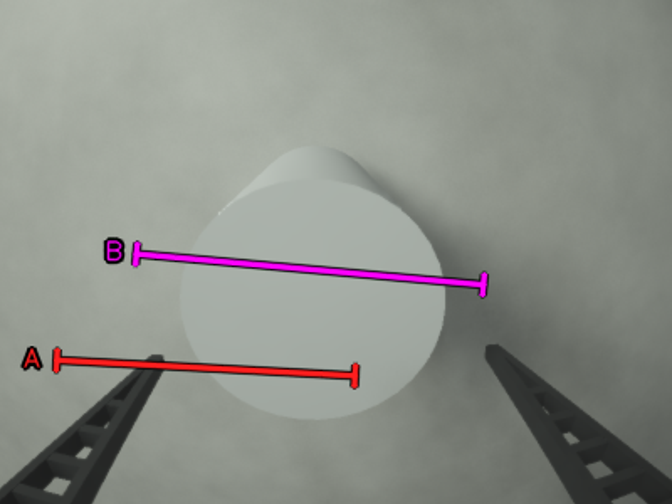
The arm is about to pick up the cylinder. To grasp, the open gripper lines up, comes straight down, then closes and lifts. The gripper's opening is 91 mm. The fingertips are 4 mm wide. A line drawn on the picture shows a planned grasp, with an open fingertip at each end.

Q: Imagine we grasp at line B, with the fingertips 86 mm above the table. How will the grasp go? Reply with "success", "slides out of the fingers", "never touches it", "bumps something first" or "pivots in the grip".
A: success
